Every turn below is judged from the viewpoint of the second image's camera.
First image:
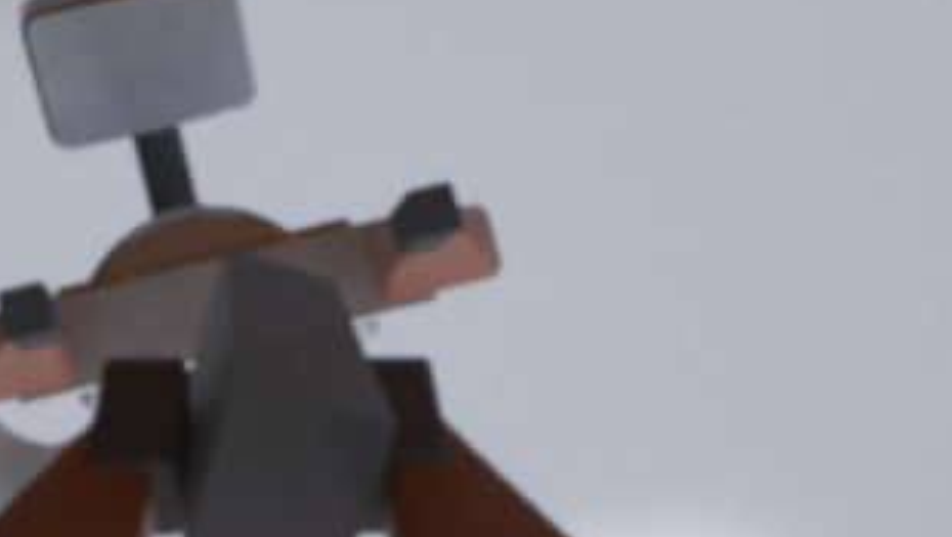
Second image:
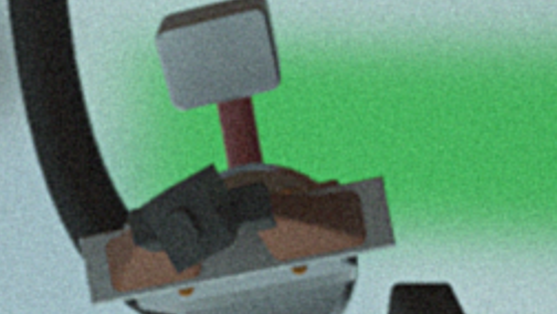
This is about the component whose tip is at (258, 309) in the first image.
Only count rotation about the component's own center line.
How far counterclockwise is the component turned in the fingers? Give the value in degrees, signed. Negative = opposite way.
17
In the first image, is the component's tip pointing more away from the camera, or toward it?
Away
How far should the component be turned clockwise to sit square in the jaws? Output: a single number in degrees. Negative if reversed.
17
